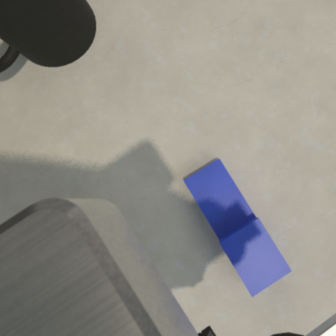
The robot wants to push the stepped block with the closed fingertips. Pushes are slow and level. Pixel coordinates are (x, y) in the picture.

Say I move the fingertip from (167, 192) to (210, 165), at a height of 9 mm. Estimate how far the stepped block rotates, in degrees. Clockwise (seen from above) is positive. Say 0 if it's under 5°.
24
